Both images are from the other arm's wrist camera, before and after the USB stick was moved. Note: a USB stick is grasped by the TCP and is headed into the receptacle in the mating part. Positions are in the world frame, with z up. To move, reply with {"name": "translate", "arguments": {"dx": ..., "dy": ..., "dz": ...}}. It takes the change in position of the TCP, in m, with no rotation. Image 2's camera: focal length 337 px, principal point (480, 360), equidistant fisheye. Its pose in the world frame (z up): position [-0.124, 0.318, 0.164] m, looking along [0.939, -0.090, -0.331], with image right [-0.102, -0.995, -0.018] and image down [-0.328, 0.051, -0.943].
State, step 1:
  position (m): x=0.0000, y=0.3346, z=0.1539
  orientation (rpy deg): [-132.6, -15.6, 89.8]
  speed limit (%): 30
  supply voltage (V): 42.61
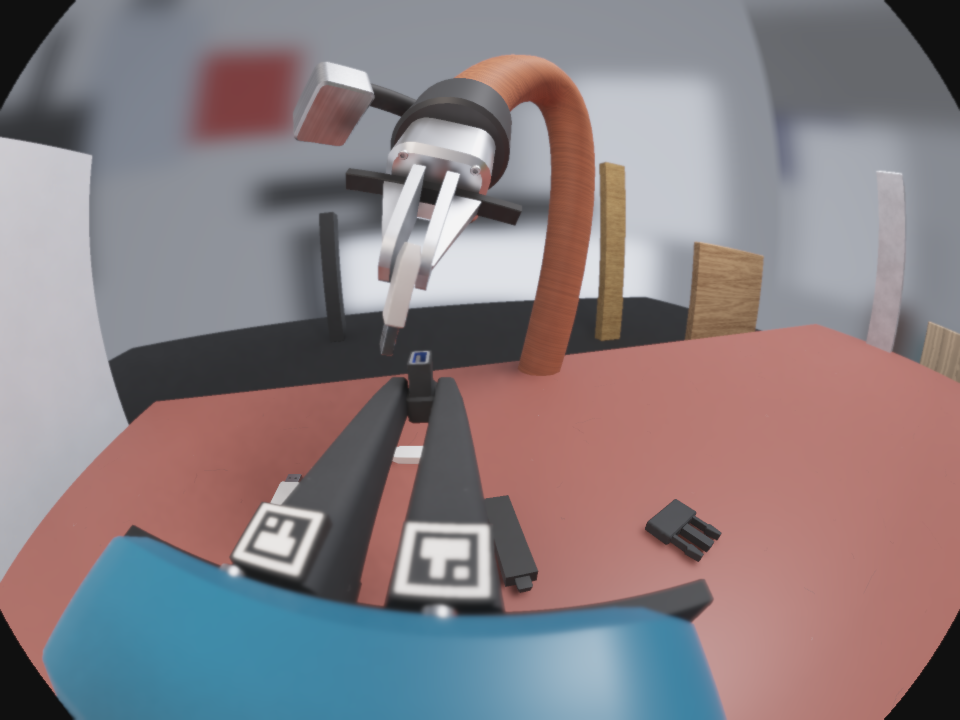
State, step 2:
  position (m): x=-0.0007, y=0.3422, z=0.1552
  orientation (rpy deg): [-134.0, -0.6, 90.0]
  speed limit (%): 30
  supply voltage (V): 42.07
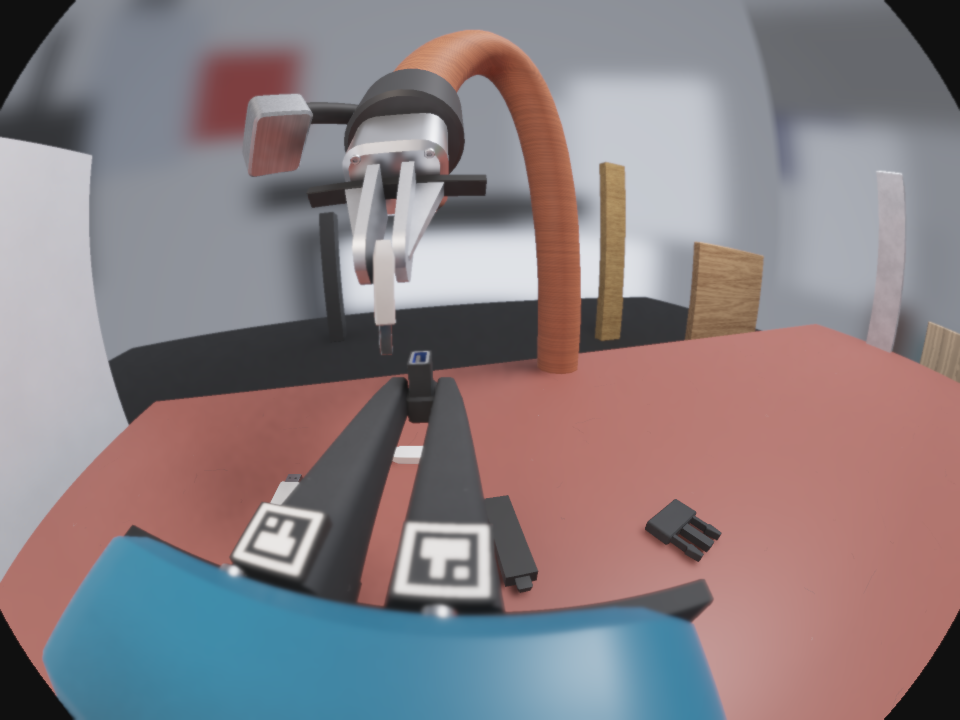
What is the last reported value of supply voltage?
42.07 V
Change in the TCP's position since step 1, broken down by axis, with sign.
x=-0.0007, y=0.0076, z=0.0013
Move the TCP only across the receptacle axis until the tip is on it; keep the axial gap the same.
{"name": "translate", "arguments": {"dx": -0.0043, "dy": -0.0138, "dz": -0.0001}}
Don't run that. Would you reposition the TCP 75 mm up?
{"name": "translate", "arguments": {"dx": 0.0000, "dy": 0.0000, "dz": 0.0750}}
